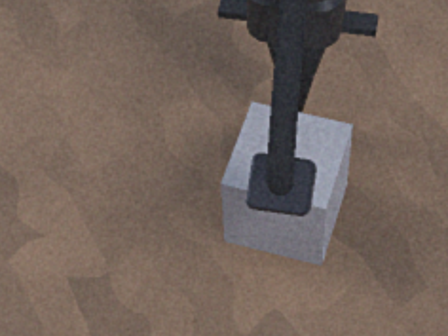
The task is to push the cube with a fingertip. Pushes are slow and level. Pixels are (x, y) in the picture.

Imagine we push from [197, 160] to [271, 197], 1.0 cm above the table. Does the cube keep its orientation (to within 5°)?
Yes
